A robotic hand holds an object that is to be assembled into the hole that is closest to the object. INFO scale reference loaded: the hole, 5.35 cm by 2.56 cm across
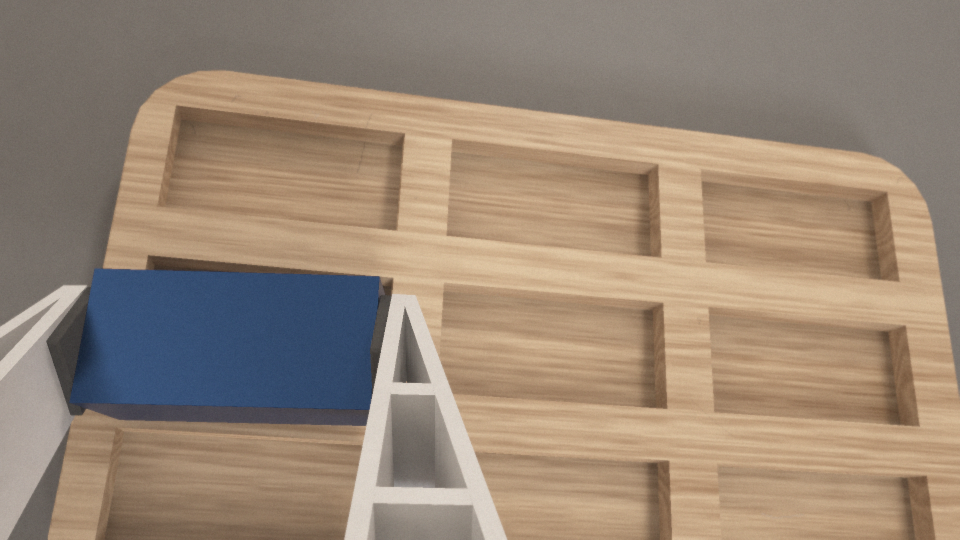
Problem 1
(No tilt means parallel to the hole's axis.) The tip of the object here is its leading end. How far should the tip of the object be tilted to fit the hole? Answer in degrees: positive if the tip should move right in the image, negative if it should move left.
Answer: -9°

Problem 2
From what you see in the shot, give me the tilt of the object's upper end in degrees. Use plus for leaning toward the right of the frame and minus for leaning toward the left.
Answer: -9°

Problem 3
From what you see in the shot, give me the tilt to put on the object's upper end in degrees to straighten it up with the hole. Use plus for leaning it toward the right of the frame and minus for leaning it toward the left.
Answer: 9°

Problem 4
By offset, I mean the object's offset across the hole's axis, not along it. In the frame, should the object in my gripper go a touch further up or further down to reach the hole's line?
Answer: up

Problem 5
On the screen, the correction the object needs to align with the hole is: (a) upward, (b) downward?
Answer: (a) upward
